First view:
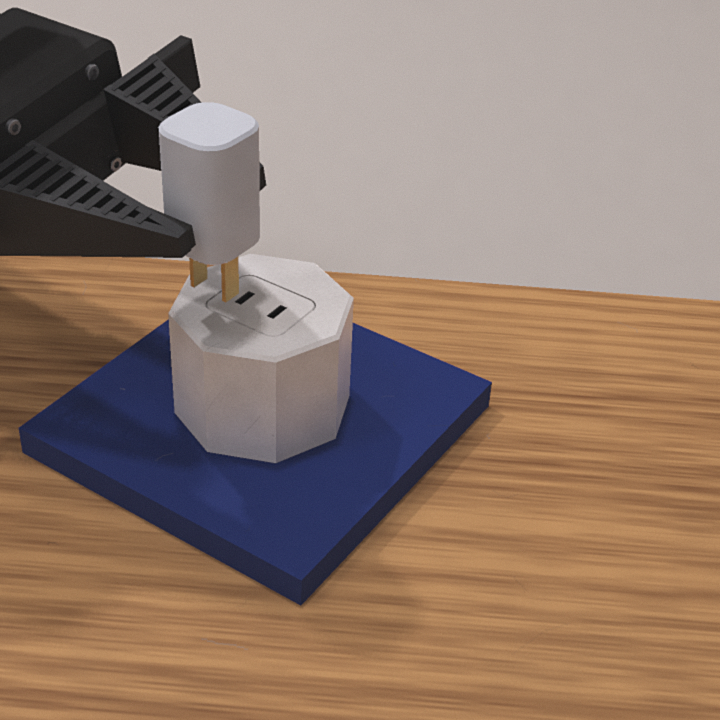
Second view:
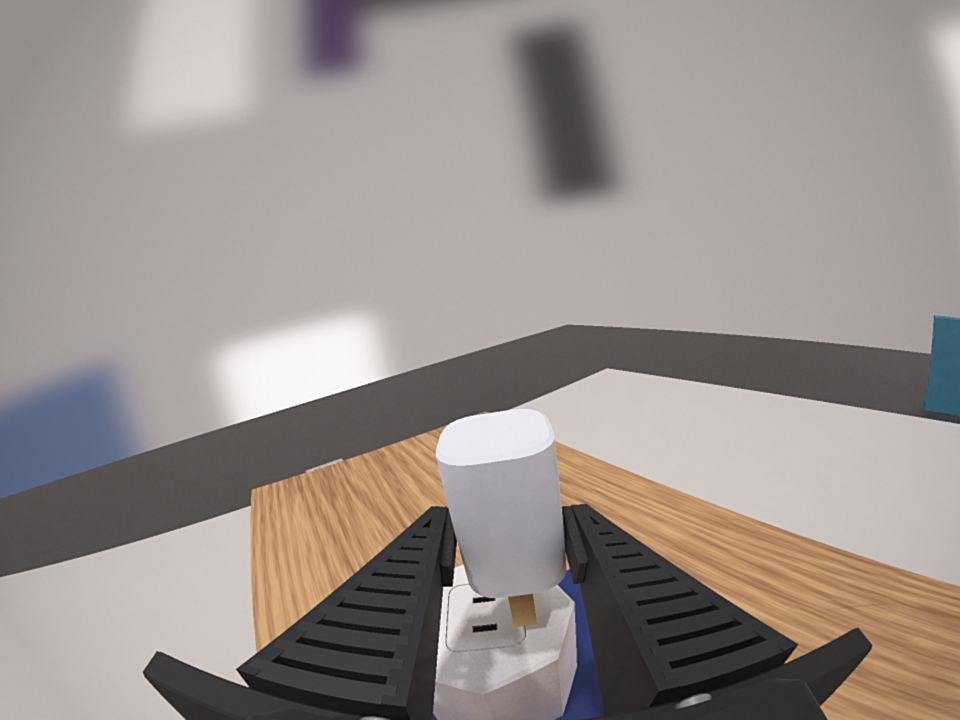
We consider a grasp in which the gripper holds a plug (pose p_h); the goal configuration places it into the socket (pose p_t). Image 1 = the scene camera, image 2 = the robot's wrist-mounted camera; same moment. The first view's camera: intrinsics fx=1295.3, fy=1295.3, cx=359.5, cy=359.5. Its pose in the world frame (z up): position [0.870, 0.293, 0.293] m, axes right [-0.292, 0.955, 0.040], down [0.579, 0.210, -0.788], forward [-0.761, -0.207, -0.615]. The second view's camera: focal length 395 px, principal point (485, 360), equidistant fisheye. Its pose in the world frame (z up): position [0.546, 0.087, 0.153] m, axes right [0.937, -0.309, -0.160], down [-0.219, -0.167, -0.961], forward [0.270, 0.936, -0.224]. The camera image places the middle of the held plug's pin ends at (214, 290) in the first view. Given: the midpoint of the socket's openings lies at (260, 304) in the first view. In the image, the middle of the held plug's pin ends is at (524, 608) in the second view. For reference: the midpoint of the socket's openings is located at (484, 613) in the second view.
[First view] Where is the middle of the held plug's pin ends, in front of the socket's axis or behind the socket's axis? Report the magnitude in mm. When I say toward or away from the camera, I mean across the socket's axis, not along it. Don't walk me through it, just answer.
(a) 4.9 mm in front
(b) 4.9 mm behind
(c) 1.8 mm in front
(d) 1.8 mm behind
a
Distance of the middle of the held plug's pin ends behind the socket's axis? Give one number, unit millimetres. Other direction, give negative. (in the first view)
-4.9
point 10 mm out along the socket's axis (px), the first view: (260, 278)
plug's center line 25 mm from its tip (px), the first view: (212, 221)
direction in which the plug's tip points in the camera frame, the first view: [-0.04, 0.79, 0.61]
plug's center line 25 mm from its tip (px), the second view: (513, 545)
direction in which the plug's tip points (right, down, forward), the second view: [0.16, 0.96, 0.22]
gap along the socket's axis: 9.2 mm
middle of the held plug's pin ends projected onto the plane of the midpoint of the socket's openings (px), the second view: (527, 626)
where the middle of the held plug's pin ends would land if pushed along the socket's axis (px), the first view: (215, 314)
